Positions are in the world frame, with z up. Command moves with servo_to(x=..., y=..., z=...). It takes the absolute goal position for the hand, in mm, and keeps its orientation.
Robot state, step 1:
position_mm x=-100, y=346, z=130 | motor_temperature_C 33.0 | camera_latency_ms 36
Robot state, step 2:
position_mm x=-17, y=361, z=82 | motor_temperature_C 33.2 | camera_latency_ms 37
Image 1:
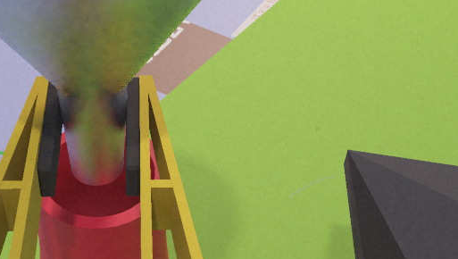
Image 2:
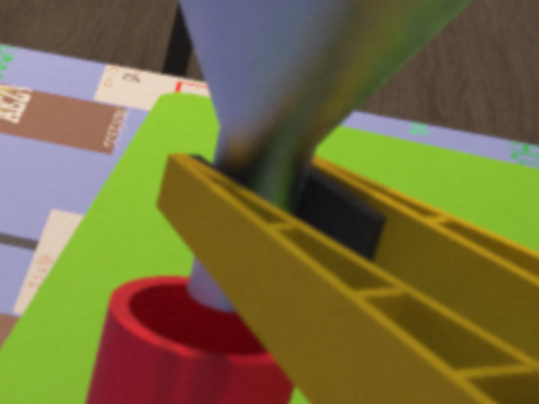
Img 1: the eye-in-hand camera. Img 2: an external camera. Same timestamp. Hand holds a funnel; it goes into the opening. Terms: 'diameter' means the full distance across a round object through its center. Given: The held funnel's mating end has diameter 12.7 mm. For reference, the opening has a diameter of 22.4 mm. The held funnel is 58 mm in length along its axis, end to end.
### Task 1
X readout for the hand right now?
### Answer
-17
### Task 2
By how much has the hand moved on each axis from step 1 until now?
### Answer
x=83, y=15, z=-48
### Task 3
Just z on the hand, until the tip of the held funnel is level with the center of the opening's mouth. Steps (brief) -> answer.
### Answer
Now at x=-17, y=361, z=82
Move by x=0, y=0, z=-5
x: -17 + 0 = -17
y: 361 + 0 = 361
z: 82 - 5 = 77
So: servo_to(x=-17, y=361, z=77)
